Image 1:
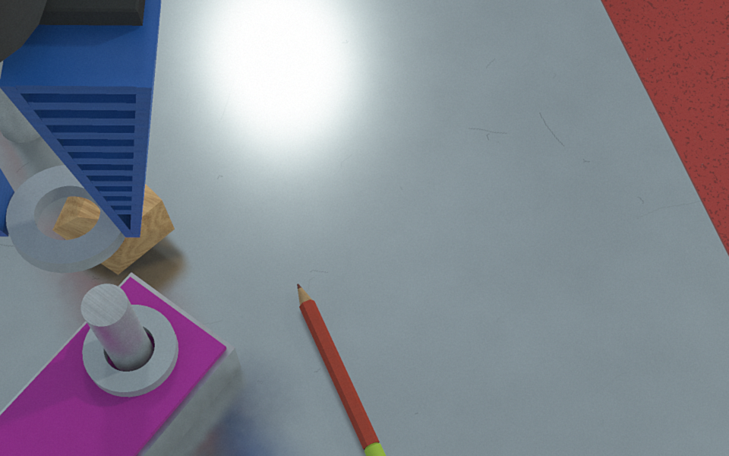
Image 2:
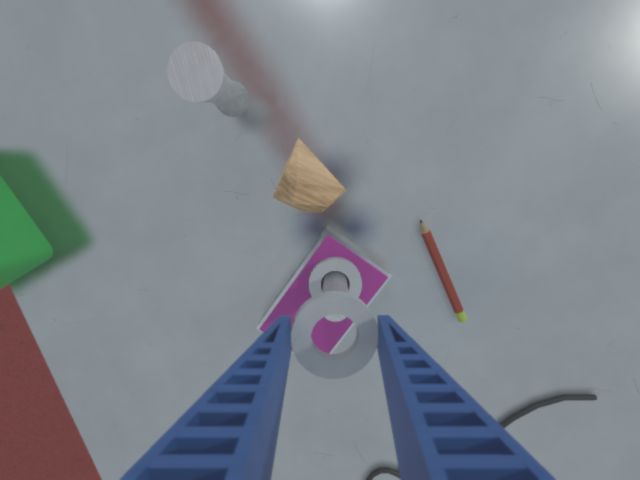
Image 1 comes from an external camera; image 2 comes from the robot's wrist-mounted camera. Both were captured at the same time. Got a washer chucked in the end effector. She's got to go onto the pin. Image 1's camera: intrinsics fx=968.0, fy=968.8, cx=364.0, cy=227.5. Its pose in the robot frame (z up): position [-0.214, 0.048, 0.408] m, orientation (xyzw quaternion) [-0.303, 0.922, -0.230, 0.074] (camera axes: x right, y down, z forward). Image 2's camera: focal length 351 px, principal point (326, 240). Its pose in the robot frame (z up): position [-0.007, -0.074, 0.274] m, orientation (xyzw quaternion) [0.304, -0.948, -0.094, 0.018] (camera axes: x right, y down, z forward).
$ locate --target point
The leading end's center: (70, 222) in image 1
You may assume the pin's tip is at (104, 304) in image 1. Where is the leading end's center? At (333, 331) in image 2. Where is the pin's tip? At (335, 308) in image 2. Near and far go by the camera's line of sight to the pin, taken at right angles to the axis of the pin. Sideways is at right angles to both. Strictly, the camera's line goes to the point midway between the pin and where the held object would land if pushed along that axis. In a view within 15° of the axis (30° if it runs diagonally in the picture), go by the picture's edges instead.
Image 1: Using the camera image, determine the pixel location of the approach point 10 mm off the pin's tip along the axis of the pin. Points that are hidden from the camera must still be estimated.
(97, 293)
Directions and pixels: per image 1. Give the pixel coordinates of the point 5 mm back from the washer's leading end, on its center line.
(67, 214)
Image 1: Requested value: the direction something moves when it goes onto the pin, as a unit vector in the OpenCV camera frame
[0.00, 0.47, 0.88]
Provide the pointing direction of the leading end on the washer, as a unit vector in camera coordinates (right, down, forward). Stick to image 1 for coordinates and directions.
[-0.09, 0.52, 0.85]
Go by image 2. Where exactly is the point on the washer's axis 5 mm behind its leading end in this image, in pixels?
(334, 336)
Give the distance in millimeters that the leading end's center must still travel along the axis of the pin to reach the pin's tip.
49 mm
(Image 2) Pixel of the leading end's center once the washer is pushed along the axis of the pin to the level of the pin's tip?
(334, 294)
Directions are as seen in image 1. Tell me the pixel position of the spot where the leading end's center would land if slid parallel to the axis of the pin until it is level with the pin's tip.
(105, 284)
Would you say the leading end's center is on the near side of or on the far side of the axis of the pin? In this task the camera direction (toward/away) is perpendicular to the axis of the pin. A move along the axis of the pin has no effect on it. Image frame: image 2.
near side
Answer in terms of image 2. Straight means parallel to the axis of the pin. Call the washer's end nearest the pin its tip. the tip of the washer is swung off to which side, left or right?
left
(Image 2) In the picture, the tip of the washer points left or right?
left
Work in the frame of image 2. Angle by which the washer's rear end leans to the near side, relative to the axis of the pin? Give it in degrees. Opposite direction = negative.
4
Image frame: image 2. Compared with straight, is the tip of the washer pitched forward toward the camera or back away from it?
The tip is pitched back away from the camera.
